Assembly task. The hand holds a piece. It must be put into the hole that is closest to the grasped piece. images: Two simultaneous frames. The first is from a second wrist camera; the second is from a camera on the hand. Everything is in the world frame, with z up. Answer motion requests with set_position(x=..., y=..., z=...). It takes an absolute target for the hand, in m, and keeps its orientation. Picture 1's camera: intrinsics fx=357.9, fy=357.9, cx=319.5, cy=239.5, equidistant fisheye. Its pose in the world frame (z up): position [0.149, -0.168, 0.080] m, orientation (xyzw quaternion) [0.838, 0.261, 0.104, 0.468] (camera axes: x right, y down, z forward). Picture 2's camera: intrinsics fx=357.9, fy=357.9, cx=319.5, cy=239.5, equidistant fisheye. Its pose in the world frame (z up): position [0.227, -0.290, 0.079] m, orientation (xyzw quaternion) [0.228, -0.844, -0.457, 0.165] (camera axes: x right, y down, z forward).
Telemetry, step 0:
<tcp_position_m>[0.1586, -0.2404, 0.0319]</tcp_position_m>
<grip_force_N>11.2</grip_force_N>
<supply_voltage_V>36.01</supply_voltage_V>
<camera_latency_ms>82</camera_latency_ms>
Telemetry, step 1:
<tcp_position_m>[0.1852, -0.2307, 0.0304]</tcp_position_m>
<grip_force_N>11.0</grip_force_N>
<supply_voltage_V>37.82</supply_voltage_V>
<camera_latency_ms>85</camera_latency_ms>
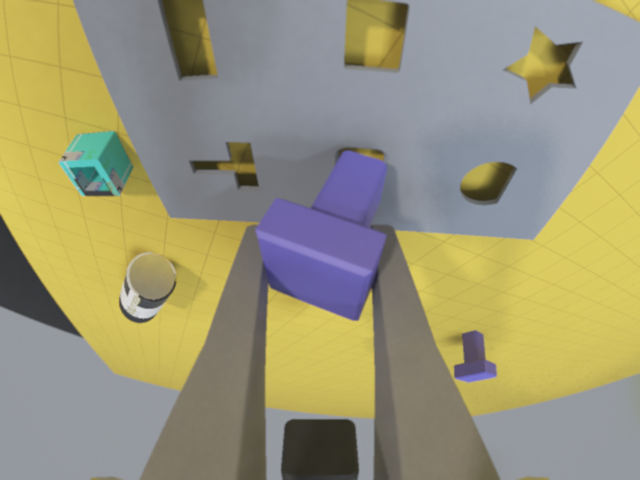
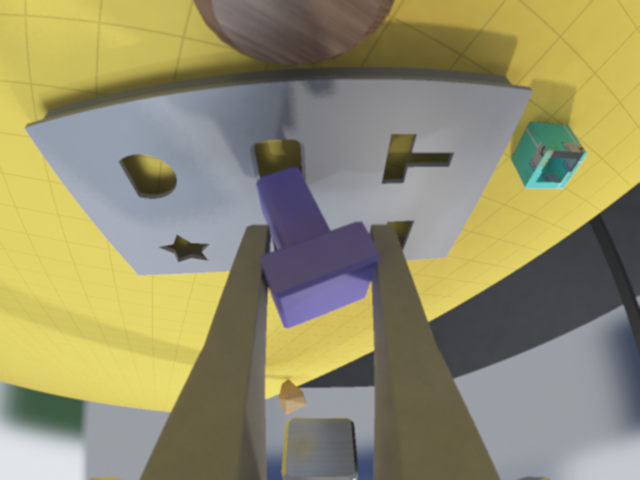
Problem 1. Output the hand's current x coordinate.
0.1852
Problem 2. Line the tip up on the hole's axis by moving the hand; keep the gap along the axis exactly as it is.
set_position(x=0.1874, y=-0.2343, z=0.0304)
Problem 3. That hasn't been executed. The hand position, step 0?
[0.1586, -0.2404, 0.0319]
